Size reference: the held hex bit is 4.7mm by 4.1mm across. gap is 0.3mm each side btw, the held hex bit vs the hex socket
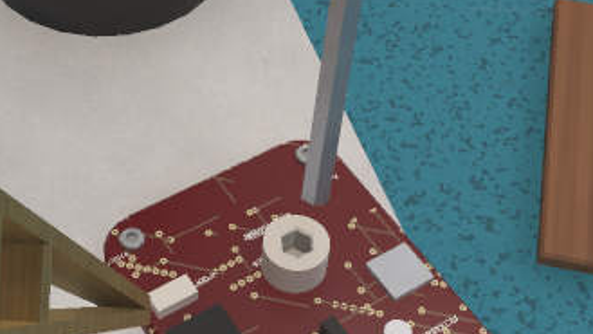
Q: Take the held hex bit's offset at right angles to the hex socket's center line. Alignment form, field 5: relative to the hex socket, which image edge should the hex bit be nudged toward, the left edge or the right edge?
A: Left edge

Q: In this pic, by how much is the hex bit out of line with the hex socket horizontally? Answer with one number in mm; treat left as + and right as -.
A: -2.0 mm

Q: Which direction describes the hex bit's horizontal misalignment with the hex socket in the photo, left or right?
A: Right

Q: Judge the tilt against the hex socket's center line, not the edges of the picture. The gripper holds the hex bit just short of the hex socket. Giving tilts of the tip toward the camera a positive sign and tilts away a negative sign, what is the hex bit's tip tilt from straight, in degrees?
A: +15°

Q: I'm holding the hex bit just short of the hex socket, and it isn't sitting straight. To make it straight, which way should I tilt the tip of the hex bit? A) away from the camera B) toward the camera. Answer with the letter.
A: A

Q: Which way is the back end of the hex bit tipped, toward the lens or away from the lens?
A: Away from the lens

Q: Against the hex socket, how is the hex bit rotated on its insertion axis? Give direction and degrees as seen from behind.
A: Clockwise 13°

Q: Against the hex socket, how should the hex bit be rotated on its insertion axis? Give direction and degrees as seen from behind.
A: Anticlockwise 13°

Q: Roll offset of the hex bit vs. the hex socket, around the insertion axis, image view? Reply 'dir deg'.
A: cw 13
